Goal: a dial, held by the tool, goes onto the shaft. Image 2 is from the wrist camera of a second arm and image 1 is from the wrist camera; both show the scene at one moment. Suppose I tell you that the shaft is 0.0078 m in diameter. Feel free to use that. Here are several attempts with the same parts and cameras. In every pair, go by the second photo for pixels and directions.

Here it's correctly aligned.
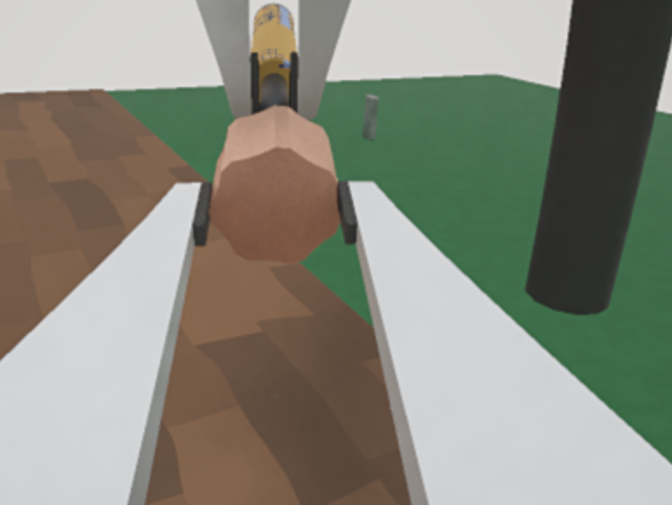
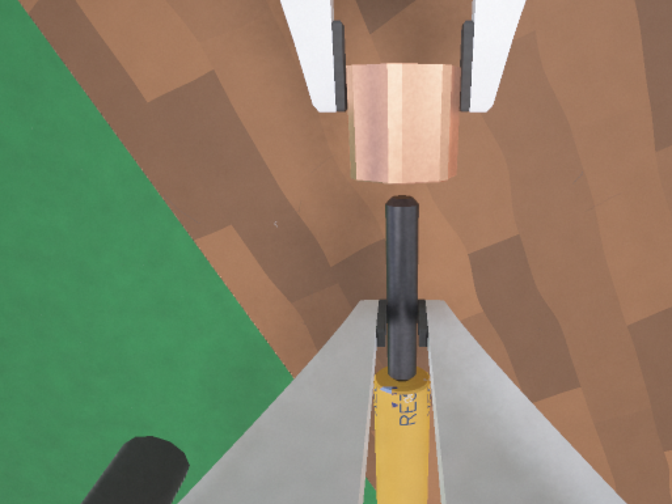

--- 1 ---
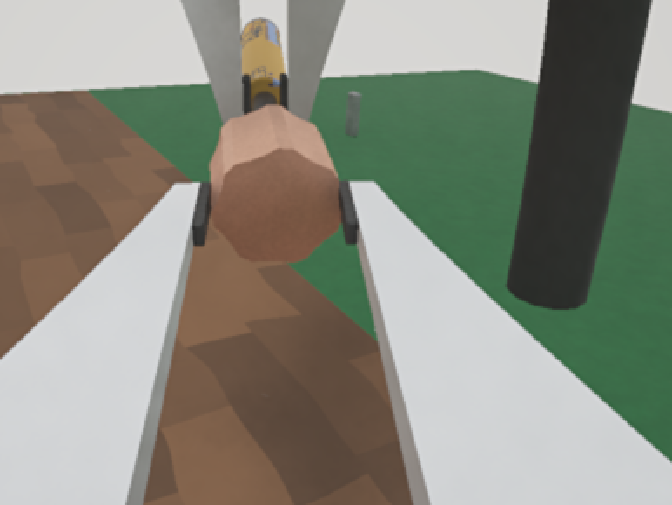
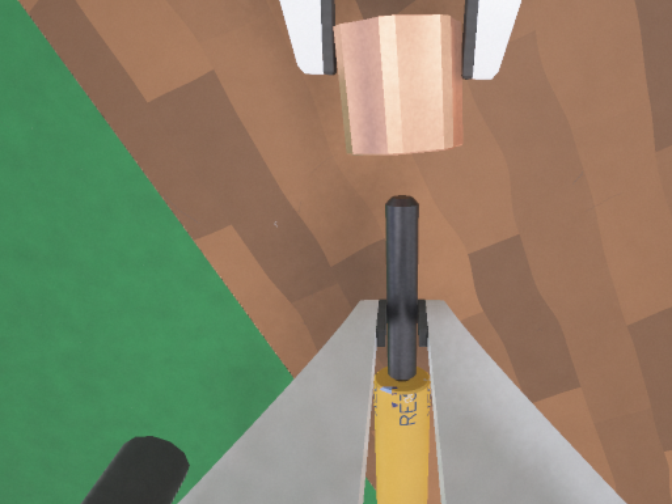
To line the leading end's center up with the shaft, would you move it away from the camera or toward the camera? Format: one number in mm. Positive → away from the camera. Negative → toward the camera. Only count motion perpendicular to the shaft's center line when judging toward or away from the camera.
7.9

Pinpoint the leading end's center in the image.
(403, 149)
